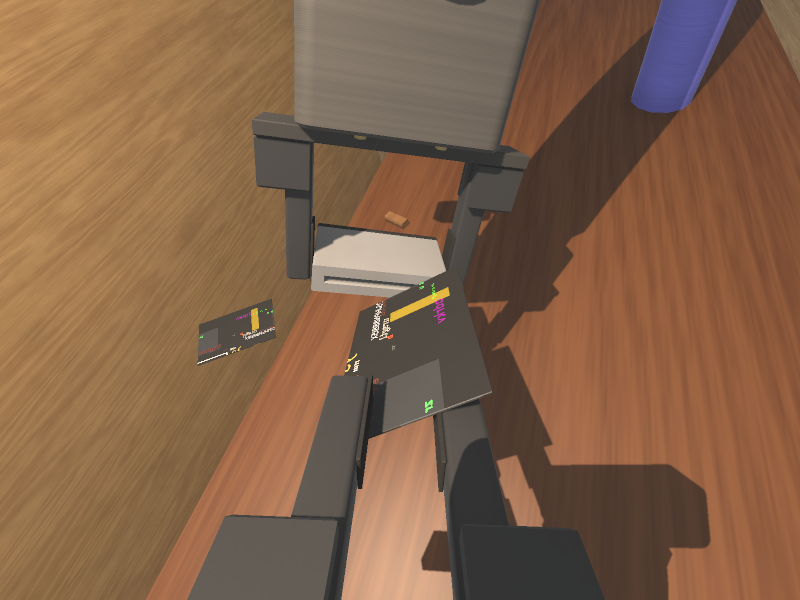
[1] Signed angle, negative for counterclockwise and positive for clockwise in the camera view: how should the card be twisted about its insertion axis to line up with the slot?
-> 39.6°
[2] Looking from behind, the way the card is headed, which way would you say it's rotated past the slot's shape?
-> Counterclockwise.
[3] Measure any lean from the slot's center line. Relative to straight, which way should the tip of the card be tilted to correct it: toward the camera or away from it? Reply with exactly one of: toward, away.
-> toward
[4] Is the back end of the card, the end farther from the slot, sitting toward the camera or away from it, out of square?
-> Toward the camera
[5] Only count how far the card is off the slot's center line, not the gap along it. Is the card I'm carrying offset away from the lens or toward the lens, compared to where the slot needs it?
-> It's offset toward the lens.
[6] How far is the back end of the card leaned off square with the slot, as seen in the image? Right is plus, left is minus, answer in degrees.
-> -5.6°
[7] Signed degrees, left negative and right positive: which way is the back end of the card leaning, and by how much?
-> -5.6°
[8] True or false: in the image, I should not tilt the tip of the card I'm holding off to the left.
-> False
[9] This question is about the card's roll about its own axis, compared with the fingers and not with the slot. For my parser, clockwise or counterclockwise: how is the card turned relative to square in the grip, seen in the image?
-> counterclockwise
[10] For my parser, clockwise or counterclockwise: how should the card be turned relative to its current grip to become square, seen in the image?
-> clockwise
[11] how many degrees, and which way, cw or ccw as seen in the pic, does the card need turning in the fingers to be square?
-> 29.3° cw
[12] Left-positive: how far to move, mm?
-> 12.6 mm
